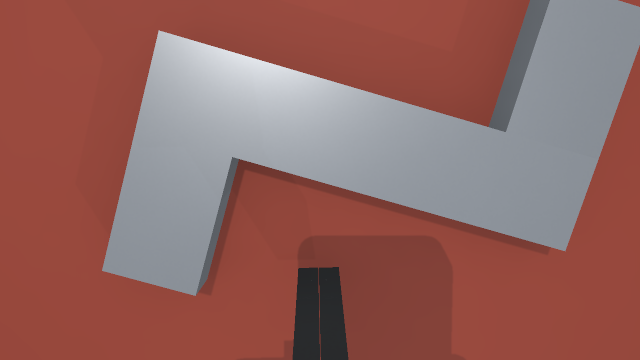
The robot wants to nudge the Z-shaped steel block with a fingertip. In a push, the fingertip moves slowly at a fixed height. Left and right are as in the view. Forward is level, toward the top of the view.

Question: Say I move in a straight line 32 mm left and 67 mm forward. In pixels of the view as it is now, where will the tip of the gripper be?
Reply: (210, 64)

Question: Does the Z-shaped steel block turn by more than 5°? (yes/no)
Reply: yes
